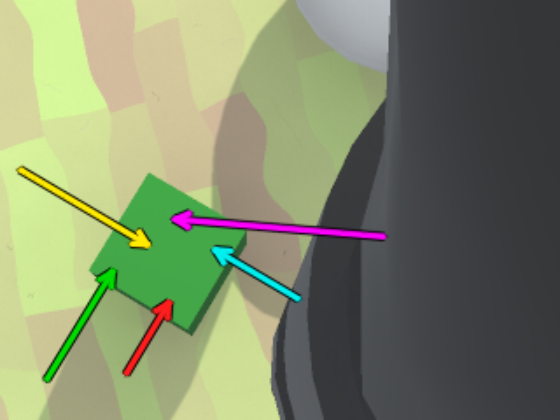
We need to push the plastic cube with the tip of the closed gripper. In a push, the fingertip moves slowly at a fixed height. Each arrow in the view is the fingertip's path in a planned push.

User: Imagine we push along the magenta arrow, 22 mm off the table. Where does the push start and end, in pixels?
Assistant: From [383, 236] to [175, 219]

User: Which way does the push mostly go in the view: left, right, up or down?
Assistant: left

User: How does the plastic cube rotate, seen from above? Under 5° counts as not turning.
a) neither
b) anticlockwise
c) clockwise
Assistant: b
